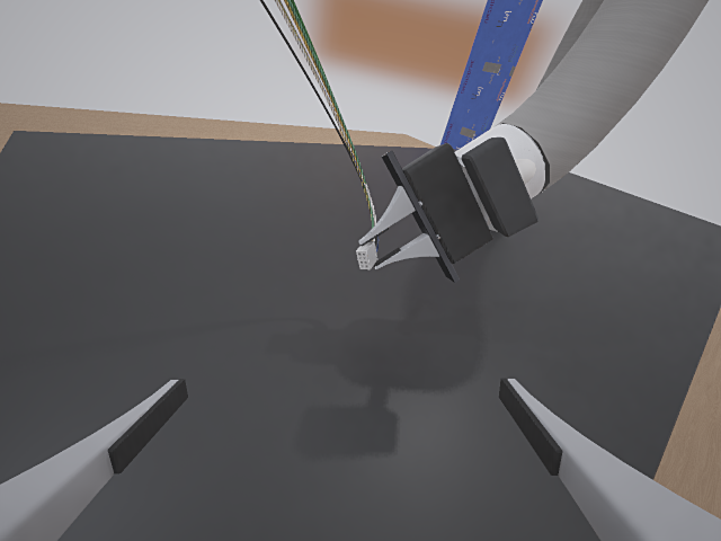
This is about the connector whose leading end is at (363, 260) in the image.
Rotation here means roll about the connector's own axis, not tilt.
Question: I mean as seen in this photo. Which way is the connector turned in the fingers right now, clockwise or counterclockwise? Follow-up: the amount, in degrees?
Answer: clockwise, 21.4°
